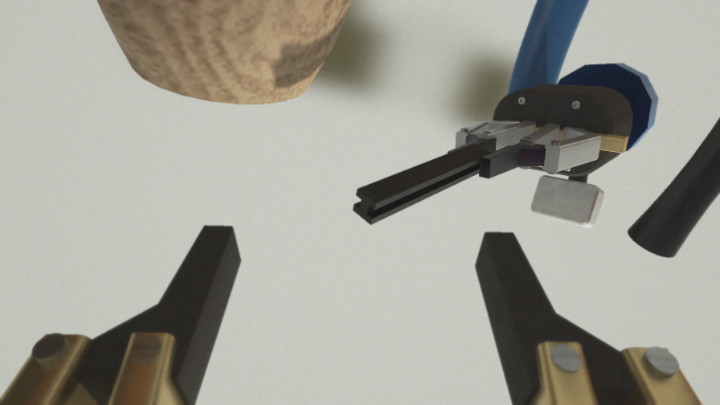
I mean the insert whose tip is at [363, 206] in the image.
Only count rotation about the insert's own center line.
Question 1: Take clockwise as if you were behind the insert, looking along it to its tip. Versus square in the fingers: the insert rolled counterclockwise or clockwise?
Counterclockwise

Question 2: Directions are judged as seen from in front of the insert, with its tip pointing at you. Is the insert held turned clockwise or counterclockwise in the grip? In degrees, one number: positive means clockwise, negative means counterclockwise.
19

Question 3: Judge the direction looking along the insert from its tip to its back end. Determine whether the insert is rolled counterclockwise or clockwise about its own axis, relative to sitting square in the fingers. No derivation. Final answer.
Clockwise

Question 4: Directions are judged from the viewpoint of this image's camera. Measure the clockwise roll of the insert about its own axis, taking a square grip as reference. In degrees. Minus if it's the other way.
19
